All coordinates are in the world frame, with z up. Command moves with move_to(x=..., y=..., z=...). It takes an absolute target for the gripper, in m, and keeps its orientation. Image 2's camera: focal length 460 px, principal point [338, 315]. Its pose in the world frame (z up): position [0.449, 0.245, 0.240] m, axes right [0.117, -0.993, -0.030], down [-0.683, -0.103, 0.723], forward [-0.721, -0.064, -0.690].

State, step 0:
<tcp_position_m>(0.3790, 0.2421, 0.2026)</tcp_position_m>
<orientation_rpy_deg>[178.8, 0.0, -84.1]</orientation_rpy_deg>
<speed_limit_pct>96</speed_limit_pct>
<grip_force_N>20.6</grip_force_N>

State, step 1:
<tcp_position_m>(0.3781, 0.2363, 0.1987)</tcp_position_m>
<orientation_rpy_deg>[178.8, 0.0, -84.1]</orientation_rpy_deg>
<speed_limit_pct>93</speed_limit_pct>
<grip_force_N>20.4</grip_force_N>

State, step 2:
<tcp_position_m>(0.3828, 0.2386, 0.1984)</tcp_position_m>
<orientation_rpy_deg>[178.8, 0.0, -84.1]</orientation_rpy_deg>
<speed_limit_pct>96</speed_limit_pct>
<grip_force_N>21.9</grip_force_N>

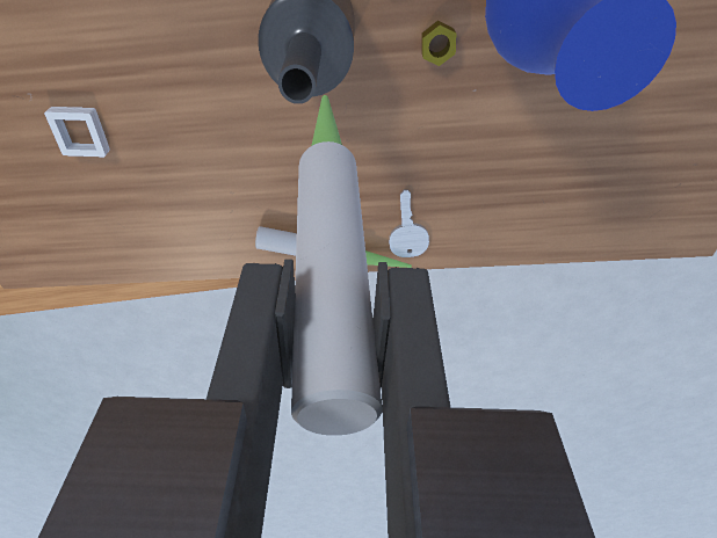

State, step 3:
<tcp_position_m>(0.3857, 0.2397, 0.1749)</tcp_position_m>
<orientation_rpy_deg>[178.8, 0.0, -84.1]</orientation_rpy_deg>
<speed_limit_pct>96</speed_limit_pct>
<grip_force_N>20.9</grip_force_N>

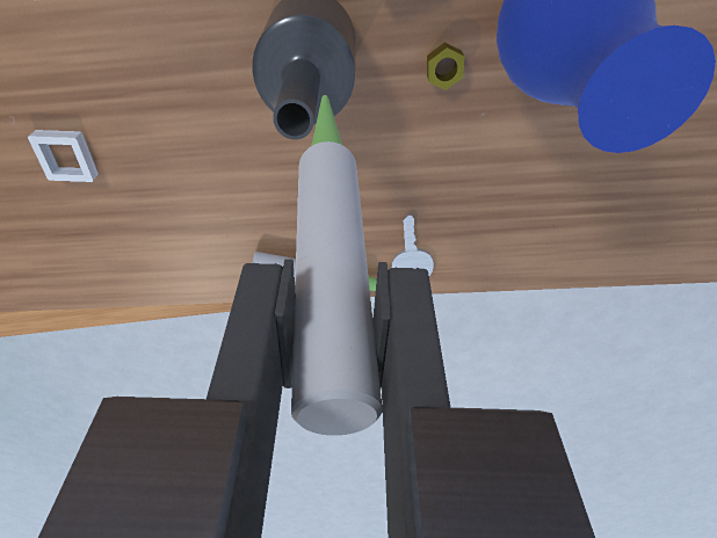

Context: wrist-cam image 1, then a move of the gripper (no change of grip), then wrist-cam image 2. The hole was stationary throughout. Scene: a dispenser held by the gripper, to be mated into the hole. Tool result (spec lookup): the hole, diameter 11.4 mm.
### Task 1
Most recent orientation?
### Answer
[178.8, 0.0, -84.1]

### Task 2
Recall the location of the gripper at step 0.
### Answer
(0.3790, 0.2421, 0.2026)

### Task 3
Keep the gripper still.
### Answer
move_to(x=0.3857, y=0.2397, z=0.1749)
